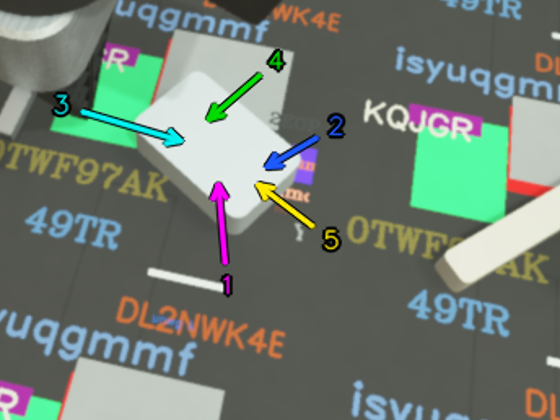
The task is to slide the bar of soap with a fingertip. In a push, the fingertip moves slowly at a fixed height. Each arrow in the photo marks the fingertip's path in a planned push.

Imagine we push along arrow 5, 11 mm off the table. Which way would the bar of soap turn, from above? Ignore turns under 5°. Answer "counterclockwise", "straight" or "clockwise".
straight
